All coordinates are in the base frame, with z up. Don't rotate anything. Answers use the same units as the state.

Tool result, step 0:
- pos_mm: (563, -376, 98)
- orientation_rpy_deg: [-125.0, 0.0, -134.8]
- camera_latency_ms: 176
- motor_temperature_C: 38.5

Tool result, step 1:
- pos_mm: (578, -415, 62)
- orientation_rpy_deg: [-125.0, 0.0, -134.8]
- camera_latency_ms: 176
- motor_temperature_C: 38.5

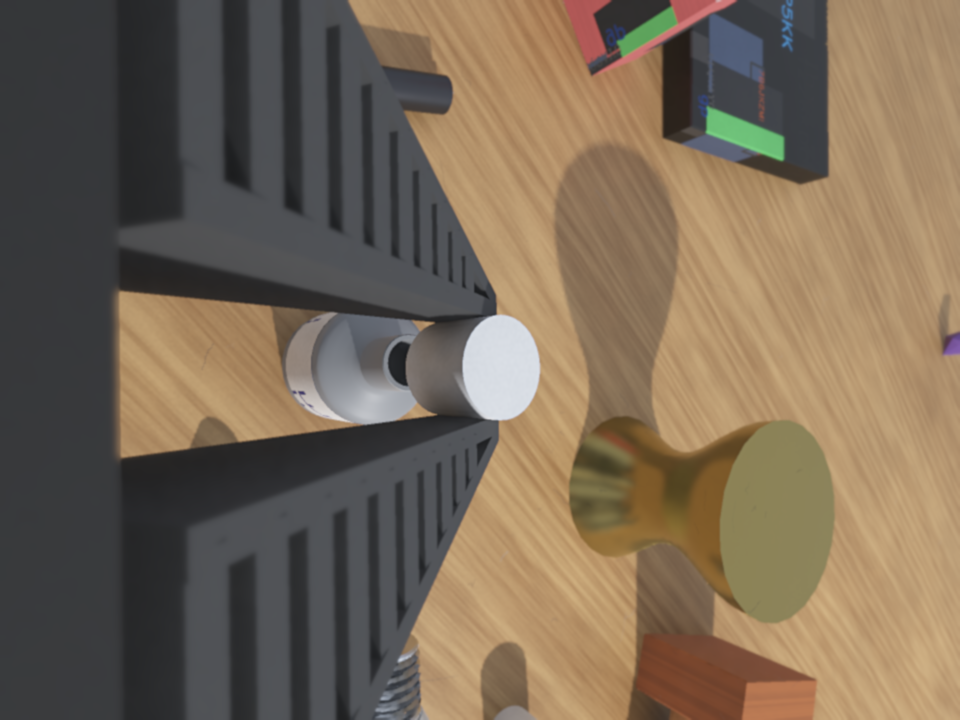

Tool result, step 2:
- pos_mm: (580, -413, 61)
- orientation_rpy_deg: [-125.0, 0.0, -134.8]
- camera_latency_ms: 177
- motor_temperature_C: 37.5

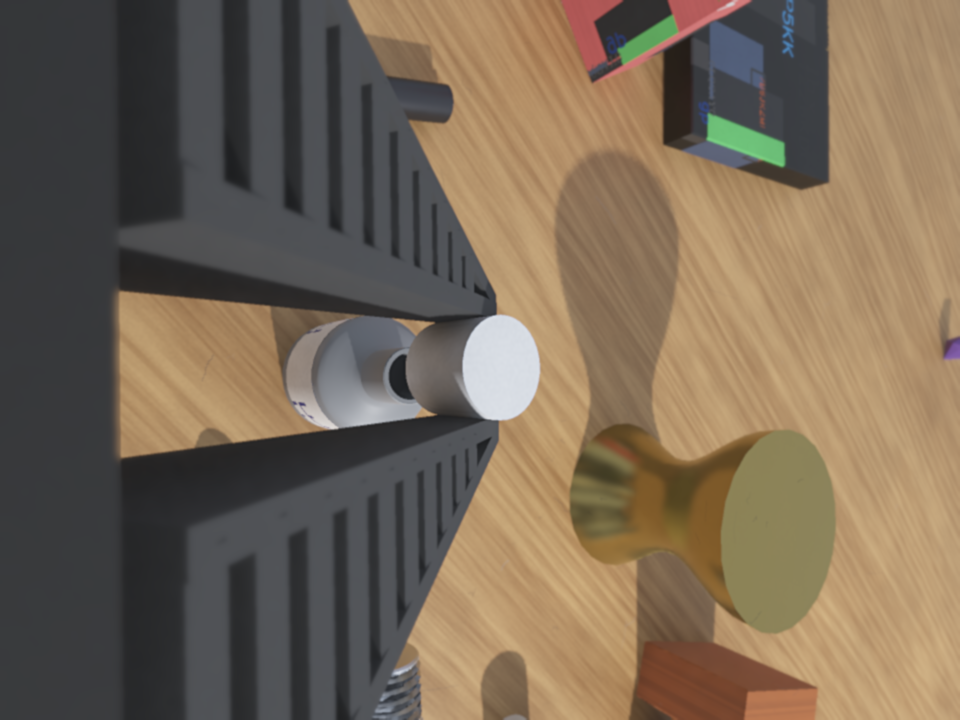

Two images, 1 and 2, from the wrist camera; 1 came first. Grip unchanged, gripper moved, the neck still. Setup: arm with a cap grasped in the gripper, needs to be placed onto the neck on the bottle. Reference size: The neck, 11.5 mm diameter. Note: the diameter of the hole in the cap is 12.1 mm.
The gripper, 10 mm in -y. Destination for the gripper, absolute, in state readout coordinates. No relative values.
(580, -423, 61)
